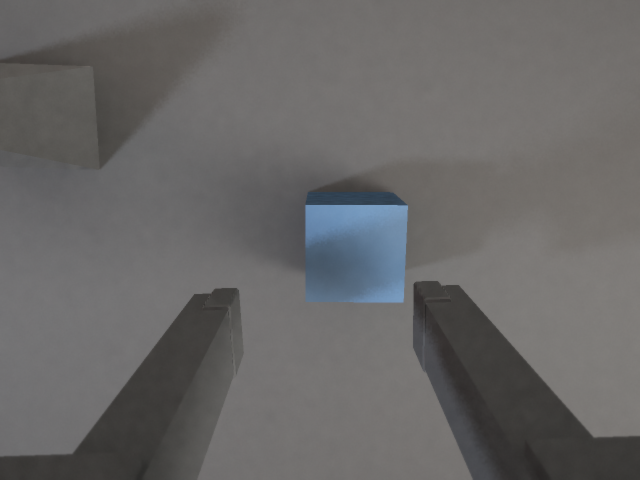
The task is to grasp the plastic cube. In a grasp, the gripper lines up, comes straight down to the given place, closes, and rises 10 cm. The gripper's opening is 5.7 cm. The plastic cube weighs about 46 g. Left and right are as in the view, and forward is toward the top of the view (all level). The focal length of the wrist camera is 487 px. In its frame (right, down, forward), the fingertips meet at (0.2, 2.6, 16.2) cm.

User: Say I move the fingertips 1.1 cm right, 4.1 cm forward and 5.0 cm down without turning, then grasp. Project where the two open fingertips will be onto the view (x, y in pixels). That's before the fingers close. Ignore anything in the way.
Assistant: (283, 183) and (420, 178)

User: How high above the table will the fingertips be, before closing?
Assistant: 1.0 cm

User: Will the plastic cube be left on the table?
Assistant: No.
